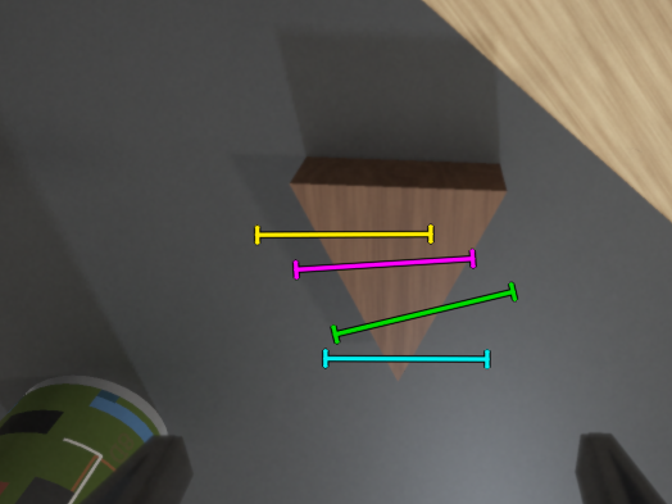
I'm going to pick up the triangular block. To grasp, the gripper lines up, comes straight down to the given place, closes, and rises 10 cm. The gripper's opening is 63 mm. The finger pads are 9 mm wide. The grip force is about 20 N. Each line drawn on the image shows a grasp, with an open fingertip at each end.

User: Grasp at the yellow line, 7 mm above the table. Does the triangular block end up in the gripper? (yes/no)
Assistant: no
